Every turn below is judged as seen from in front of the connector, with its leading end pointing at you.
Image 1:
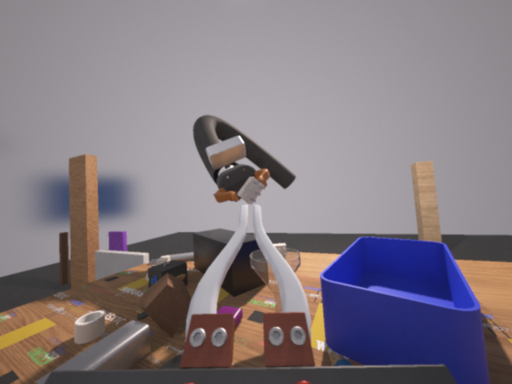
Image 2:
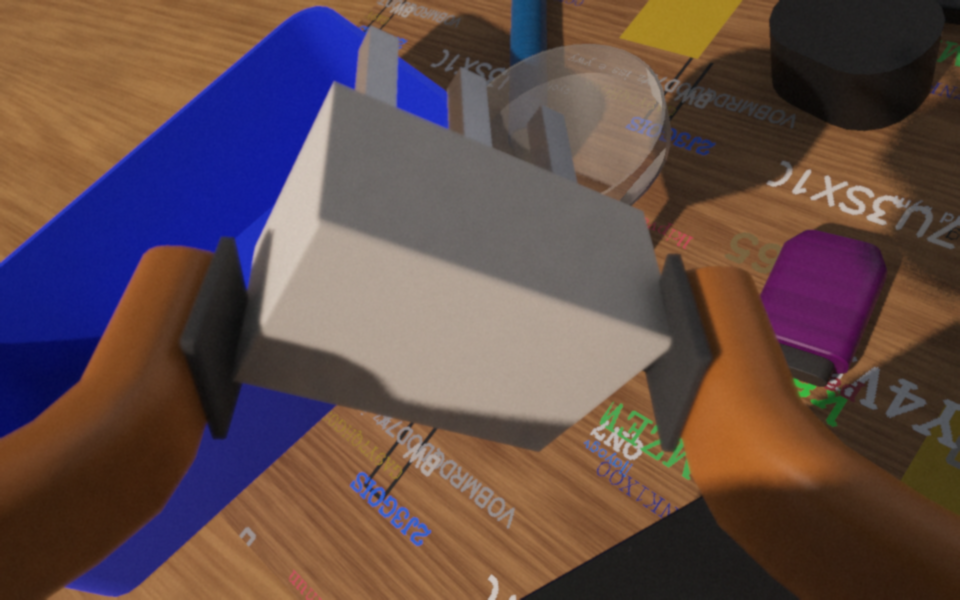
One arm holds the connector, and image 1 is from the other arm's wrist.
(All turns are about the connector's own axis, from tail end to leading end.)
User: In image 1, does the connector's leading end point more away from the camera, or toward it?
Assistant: Toward

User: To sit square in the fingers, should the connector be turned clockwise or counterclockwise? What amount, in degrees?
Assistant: Clockwise, 26.6°

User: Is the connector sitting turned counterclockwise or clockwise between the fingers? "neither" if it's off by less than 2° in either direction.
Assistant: Counterclockwise
